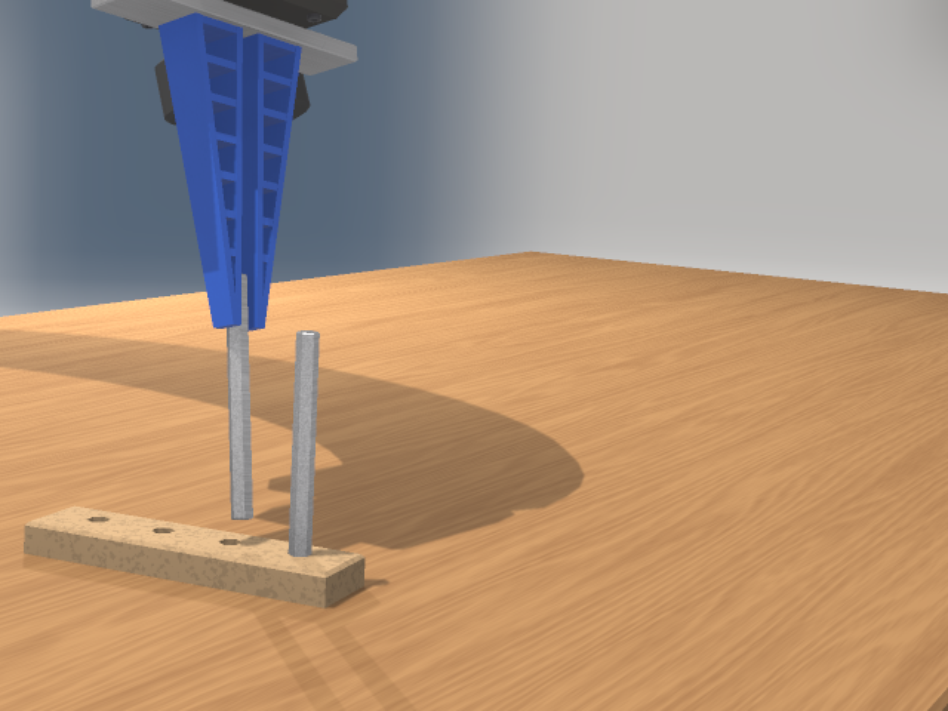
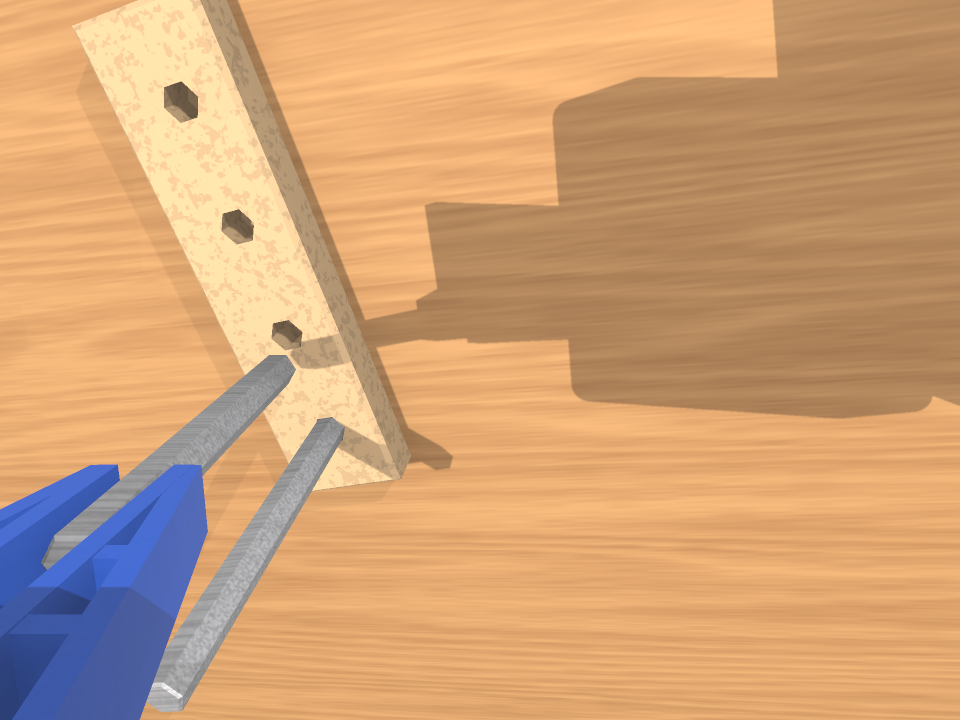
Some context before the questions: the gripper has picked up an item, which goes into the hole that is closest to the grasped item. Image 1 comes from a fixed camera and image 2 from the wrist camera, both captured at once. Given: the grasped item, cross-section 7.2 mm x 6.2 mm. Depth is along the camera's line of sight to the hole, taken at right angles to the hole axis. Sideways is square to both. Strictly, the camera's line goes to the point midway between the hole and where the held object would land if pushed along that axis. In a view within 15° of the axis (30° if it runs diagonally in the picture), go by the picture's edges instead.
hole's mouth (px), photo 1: x=230, y=542
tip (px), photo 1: x=242, y=519
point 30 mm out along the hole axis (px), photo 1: x=233, y=449
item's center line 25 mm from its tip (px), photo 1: x=240, y=440
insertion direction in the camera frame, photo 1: [-0.05, 0.99, 0.15]
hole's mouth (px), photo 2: x=286, y=335
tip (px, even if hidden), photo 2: x=279, y=368
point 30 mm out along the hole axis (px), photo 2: x=219, y=410
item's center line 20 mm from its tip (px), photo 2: x=249, y=397
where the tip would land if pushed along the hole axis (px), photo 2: x=294, y=351
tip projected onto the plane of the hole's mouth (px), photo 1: x=241, y=543
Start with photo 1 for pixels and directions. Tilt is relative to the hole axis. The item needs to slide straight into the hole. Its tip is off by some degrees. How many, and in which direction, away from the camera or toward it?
18 degrees, toward the camera.
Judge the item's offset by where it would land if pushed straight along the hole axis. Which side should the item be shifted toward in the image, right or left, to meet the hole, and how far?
Left, 3 mm
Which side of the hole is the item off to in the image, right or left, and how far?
Right, 3 mm
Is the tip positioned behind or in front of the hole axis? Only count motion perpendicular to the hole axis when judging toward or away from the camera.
in front
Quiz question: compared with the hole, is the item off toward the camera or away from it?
Toward it
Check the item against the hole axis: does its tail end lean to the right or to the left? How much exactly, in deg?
left, 3°
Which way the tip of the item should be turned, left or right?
It should be turned to the left.
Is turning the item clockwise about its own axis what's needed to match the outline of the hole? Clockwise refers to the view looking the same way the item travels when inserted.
no
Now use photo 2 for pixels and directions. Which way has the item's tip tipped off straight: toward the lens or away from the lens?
Away from the lens, by 18°.
